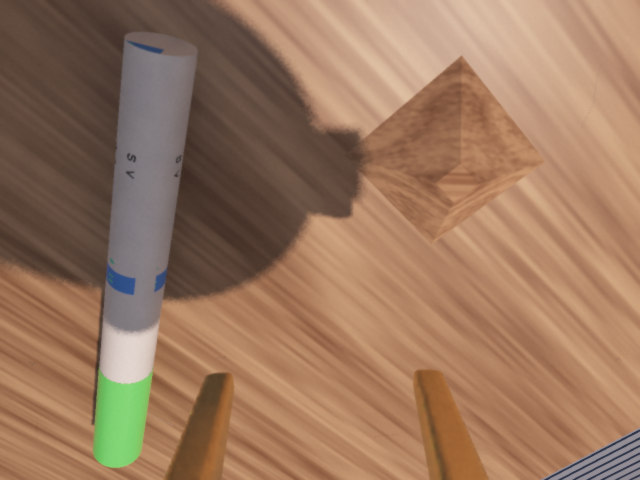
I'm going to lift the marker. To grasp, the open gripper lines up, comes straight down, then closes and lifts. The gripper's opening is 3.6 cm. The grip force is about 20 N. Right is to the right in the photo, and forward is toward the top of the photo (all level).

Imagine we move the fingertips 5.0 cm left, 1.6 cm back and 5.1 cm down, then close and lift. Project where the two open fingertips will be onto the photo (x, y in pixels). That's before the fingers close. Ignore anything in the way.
[85, 295] and [210, 293]

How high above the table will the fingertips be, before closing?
0.7 cm

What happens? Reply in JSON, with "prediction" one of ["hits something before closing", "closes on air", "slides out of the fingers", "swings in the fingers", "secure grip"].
{"prediction": "secure grip"}

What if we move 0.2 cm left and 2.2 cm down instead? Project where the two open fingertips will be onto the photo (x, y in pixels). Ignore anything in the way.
[234, 312] and [389, 309]

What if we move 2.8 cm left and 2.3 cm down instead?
[123, 310] and [278, 307]
